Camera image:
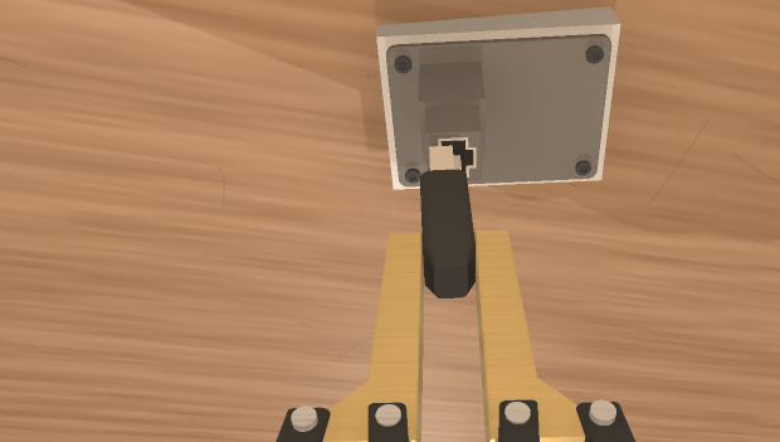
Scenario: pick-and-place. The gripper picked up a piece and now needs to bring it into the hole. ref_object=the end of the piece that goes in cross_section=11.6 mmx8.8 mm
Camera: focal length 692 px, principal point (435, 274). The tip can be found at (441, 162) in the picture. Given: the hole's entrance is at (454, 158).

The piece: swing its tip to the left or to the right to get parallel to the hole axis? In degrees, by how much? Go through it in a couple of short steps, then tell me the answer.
Tip at (441, 162)
50 mm back along its center line: (450, 280)
If it were straight, that would be at (442, 275)
The difference has a component of 8.2 px to the right
At about 4.22 px/mm, that's 8.2 / 4.22 = 1.9 mm
Its tail end leans asin(1.9 / 50) = 2° that way, so its tip points to the left
Answer: Right, 2°

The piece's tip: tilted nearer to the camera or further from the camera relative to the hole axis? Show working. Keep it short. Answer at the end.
If it were straight, the piece would be seen about 32° from end-on
It's seen about 33° from end-on
Its tail end leans 33 - 32 = 1° further from the camera, so its tip points nearer to the camera
Answer: Nearer

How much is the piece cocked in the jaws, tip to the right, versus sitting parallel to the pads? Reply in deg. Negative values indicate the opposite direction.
-2

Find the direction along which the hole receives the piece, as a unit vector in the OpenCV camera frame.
[0.00, -0.65, 0.76]

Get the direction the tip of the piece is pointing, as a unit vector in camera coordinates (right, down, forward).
[-0.04, -0.68, 0.74]

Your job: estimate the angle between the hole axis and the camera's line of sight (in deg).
31°

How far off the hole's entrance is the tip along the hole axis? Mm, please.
2.2 mm

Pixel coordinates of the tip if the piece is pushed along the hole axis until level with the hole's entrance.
(441, 158)
